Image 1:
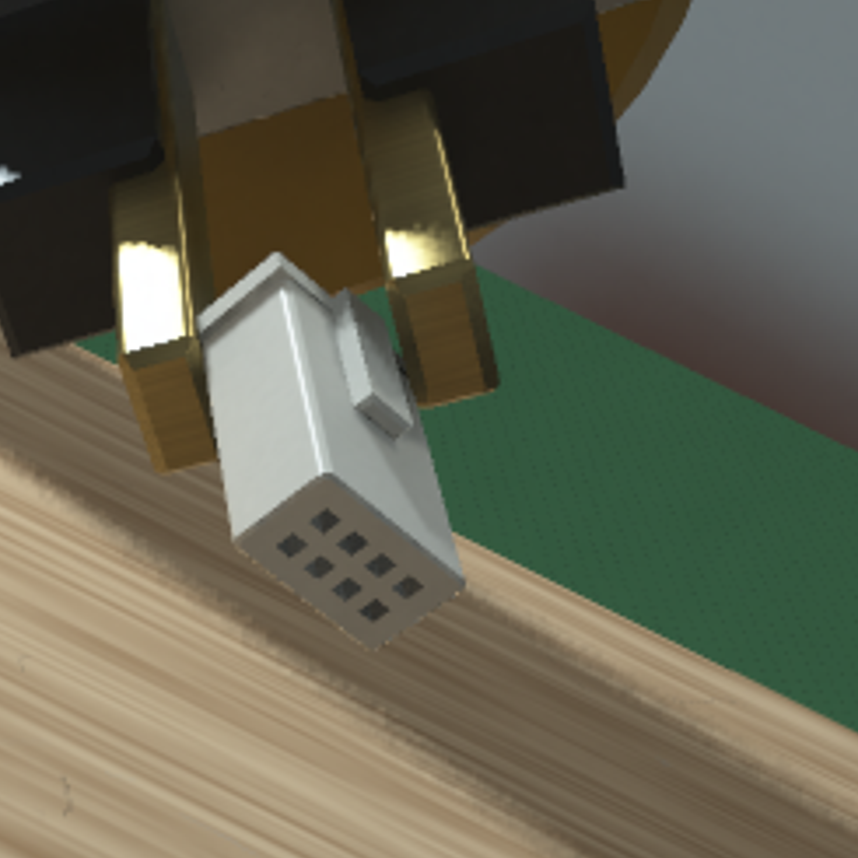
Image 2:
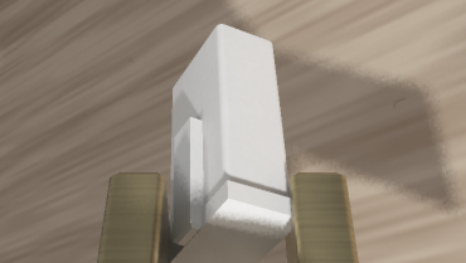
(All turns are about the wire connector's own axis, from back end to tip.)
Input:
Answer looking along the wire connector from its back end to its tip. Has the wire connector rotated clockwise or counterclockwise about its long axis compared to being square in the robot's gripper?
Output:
clockwise
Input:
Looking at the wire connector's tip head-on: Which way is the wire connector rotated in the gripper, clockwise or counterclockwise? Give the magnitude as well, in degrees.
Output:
counterclockwise, 28.2 degrees
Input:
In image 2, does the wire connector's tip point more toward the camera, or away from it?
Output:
away
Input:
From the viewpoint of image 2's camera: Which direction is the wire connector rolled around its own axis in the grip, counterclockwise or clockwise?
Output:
clockwise
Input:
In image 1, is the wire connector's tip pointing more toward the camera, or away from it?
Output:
toward
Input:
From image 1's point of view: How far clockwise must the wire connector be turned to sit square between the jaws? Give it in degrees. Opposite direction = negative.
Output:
28.2
